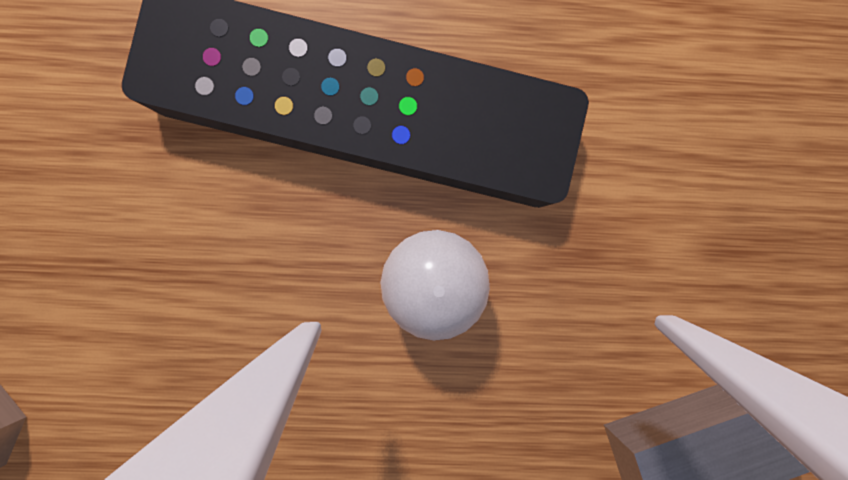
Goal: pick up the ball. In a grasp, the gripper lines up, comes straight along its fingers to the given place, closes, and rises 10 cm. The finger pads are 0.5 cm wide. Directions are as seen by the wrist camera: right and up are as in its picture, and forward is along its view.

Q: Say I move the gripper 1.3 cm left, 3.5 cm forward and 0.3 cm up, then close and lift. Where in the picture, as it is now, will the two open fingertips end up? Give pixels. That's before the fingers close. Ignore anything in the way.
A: [311, 298] and [566, 294]

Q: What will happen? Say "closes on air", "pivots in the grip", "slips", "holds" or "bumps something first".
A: holds
